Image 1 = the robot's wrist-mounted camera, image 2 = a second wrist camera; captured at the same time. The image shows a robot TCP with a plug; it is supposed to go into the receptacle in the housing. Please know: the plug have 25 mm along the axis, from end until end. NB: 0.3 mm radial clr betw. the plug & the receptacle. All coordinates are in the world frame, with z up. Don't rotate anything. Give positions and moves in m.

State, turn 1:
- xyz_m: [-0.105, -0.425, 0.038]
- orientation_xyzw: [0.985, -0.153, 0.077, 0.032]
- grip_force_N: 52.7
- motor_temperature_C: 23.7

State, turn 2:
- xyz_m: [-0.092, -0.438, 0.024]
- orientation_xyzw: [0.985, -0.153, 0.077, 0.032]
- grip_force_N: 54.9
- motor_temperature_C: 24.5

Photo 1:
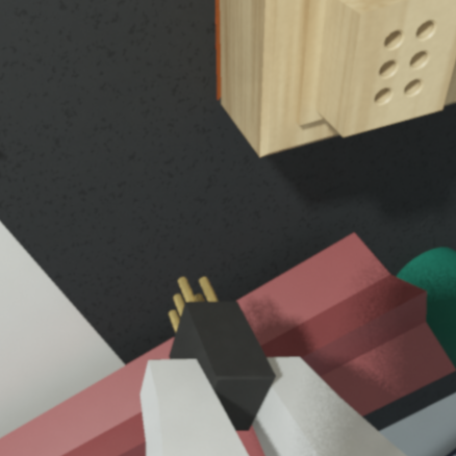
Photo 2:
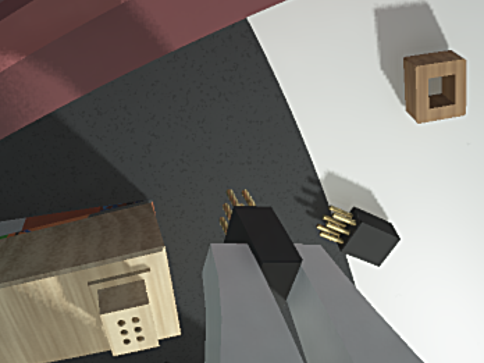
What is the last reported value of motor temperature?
24.5 C
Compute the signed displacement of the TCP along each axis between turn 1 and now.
[0.013, -0.013, -0.014]
